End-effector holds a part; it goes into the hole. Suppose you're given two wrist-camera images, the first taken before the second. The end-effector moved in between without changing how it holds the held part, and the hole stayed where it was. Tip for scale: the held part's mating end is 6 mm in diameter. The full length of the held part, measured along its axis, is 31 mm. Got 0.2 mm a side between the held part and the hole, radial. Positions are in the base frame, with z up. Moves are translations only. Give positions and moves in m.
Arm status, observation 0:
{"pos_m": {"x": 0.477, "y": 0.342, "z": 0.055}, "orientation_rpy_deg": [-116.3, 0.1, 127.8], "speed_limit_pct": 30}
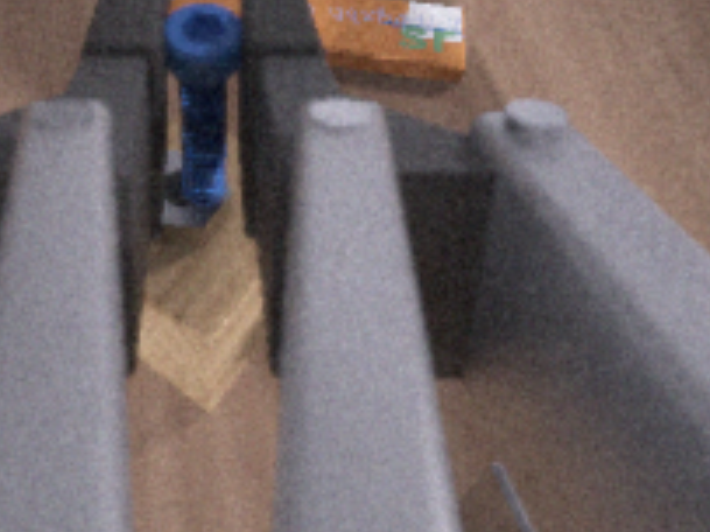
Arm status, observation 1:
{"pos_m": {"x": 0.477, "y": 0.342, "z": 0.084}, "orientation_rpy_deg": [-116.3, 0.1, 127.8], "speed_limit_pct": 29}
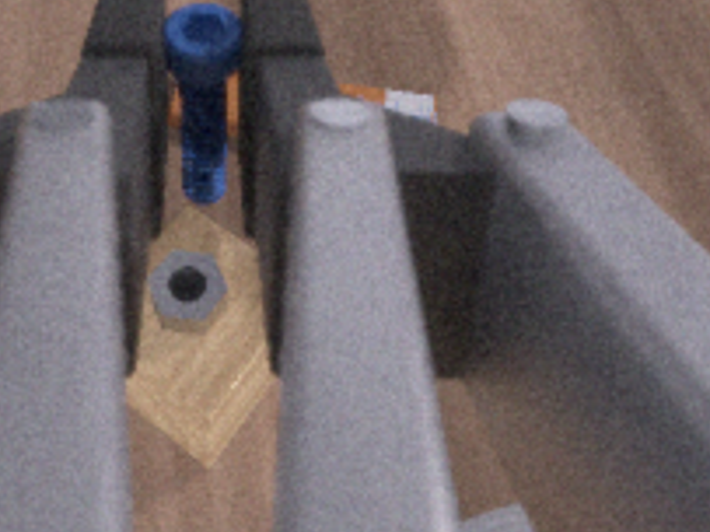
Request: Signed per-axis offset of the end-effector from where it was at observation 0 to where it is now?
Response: {"x": 0.000, "y": 0.000, "z": 0.029}
